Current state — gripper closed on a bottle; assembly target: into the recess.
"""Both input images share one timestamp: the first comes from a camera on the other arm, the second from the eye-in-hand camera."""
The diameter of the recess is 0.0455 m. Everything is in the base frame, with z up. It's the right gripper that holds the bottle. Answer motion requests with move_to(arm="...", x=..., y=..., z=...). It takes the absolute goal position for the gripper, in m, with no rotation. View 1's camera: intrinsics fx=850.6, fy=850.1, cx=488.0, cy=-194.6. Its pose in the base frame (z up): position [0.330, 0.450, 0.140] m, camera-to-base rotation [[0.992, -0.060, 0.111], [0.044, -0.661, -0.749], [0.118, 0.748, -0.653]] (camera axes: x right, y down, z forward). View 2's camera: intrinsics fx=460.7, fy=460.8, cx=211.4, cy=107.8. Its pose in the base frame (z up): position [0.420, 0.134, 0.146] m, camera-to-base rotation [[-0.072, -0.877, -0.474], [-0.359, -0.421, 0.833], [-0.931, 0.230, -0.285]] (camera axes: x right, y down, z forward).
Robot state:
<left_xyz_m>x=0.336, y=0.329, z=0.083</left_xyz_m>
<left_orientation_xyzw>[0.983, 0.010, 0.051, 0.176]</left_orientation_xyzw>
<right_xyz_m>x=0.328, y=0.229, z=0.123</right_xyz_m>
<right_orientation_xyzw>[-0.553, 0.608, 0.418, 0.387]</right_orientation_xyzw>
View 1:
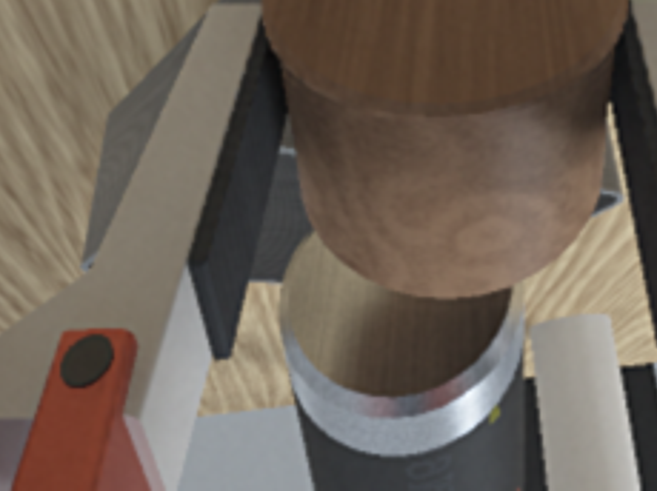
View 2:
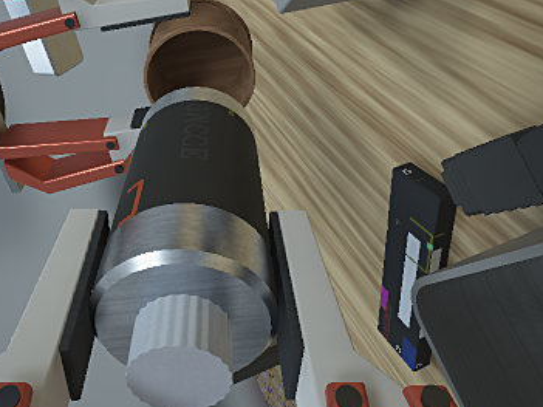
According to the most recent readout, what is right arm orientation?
[-0.553, 0.608, 0.418, 0.387]
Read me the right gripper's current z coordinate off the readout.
0.123 m
